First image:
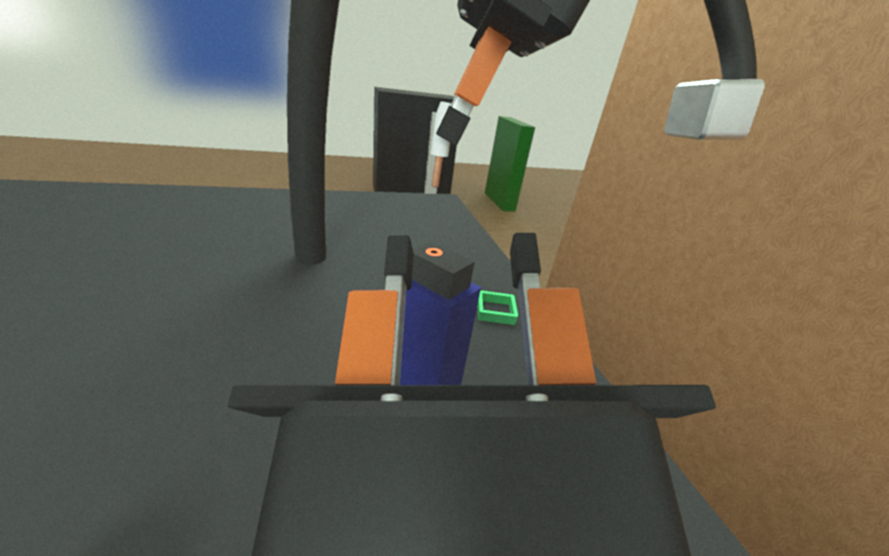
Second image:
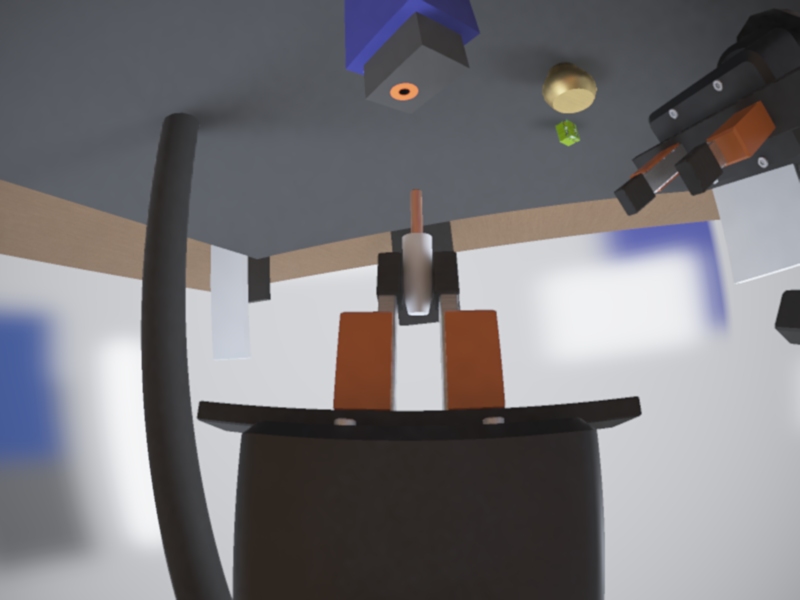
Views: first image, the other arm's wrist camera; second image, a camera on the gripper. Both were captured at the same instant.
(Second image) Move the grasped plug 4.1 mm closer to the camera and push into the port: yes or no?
No. Swing the grasped plug's tail end 4.5 deg right and 2.3 deg farther from the camera, pivoting on its tip. Then make that move, and slide it straight in.
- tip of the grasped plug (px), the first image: [434, 186]
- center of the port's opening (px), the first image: [434, 252]
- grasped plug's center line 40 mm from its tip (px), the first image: [445, 111]
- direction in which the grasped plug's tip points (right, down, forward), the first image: [-0.16, 0.88, 0.45]
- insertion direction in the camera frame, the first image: [-0.12, 0.85, 0.52]
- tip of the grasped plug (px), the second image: [415, 190]
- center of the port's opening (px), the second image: [404, 91]
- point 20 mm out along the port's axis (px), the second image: [409, 132]
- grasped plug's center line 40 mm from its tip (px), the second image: [418, 300]
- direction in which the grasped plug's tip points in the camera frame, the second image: [-0.01, -0.99, 0.16]
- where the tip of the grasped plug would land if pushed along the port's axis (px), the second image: [404, 97]
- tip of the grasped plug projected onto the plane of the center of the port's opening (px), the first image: [427, 251]
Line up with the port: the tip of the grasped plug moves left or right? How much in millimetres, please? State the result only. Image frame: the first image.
right, 4.1 mm
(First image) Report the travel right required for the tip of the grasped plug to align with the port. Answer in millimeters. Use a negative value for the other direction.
4.1
